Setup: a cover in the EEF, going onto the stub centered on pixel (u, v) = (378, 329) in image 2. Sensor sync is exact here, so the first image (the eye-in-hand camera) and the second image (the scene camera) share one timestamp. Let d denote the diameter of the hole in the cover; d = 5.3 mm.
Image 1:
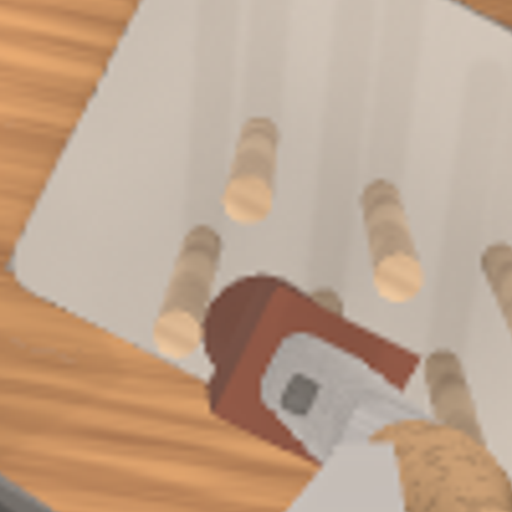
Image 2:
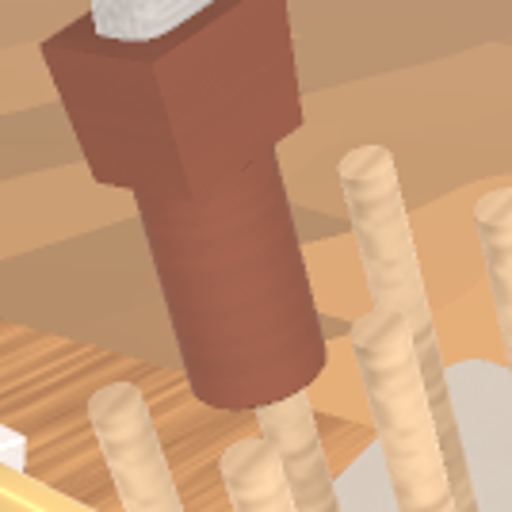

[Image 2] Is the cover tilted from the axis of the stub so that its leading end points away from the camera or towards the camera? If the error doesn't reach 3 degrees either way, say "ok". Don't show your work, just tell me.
towards

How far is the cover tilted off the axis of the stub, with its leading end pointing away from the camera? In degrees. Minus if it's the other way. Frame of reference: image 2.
-10.2

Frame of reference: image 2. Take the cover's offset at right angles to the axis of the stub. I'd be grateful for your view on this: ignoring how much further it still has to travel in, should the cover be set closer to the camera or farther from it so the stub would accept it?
farther

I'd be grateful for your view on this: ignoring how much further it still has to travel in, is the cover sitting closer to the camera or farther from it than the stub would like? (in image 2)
closer

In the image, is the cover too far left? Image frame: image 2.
Yes

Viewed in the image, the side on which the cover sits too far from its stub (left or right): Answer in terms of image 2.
Left

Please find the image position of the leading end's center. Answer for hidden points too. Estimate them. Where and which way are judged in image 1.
x=259, y=331

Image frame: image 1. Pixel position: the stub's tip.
x=327, y=410

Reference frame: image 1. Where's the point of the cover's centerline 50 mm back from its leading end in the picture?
x=351, y=416

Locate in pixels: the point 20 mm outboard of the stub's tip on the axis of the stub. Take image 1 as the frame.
x=328, y=456

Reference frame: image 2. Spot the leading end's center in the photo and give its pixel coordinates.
x=259, y=372

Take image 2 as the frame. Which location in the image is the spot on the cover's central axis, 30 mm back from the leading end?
x=172, y=55

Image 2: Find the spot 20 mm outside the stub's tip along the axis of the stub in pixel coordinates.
x=330, y=146

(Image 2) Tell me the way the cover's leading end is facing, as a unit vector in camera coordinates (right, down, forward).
[0.28, 0.77, 0.57]

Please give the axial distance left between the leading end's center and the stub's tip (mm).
1.9 mm

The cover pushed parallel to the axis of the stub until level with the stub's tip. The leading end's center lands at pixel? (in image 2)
x=264, y=388

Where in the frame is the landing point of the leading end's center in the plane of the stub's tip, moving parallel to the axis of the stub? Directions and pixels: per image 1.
x=259, y=328

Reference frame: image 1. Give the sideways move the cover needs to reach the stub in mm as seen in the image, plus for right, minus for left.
+7.1 mm

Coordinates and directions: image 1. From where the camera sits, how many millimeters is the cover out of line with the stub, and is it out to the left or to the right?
7.1 mm, to the left
